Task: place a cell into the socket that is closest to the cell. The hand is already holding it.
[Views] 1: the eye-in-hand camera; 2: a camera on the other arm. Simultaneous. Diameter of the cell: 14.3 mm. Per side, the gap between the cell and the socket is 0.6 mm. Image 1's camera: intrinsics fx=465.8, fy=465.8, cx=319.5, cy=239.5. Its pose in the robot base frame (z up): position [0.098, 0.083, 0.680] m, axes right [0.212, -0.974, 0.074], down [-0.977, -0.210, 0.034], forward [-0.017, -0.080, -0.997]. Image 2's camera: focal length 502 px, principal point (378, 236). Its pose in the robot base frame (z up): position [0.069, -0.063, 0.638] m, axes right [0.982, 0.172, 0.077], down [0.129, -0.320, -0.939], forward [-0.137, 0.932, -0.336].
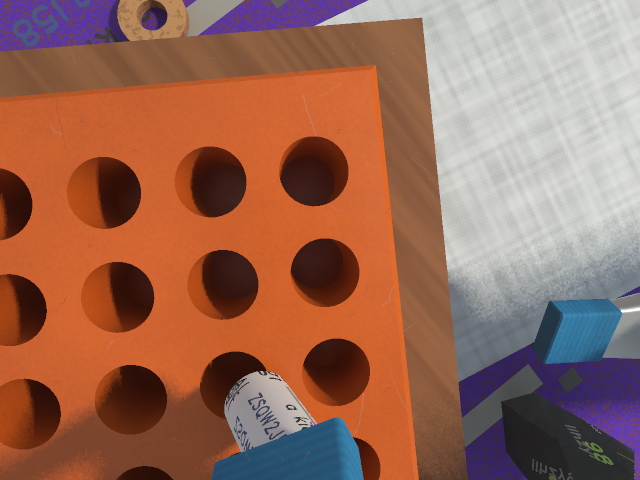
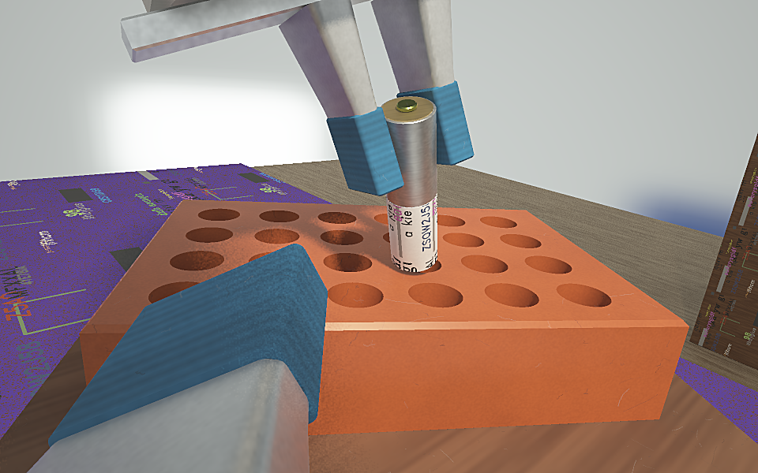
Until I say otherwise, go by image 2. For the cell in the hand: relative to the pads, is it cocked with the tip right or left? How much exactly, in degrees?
0 degrees
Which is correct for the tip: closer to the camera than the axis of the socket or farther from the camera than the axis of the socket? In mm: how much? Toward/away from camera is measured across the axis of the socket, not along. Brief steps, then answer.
Image 2: tip at (414, 256), socket at (417, 262)
Image 1: tip at (257, 401), socket at (235, 385)
Let g be the gap along the axis, d the offset away from image 2's camera, and s the offset to the right in image 2
s ≈ -1.2 mm
In image 2 it looks 1.8 mm out along the axis: 0.93 g + 0.38 d = 1.8
In image 1 it looks 5.4 mm across the axis (right is positive): -0.99 d - 0.15 s = 5.4
Solving: g = 4.1 mm, d = -5.3 mm
Answer: 5.3 mm closer
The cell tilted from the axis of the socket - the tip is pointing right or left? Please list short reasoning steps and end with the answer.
Tip at (414, 256)
50 mm back along its center line: (406, 108)
If it were straight, that would be at (432, 89)
The difference has a component of 21.7 px left
At about 3.84 px/mm, that's 21.7 / 3.84 = 5.7 mm
Its back end leans asin(5.7 / 50) = 7° that way, so its tip points right
Answer: Right
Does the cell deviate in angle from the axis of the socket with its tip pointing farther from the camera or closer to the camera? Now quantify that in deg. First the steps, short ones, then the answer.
If it were straight, the cell would be seen about 68° from end-on
It's seen about 47° from end-on
Its back end leans 68 - 47 = 21° closer to the camera, so its tip points farther from the camera
Answer: 21 degrees farther
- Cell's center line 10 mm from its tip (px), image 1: (272, 427)
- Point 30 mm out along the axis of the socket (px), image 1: (214, 451)
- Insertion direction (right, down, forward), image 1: [-0.07, -0.03, 1.00]
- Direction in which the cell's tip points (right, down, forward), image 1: [-0.42, -0.20, 0.89]
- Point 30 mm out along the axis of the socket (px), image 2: (427, 171)
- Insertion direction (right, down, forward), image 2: [-0.08, 0.94, 0.34]
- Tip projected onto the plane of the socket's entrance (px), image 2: (413, 268)
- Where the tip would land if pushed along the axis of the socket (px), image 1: (258, 394)
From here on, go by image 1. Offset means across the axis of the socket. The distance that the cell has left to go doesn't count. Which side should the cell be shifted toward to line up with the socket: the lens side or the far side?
the lens side
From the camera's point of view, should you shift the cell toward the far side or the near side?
The near side
